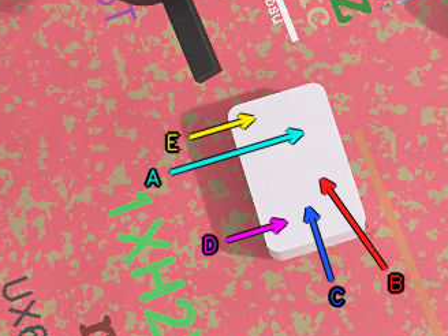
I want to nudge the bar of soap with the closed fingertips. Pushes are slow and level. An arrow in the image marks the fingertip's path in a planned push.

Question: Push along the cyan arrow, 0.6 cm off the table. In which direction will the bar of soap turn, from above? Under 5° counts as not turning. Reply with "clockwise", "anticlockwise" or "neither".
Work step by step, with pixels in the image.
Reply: The push goes from (171, 172) to (300, 133).
In the image, it goes mostly right.
The center of mass is at (297, 172).
The push's line passes above the center of mass.
Pushing right, above the center of mass, turns it clockwise.
Answer: clockwise
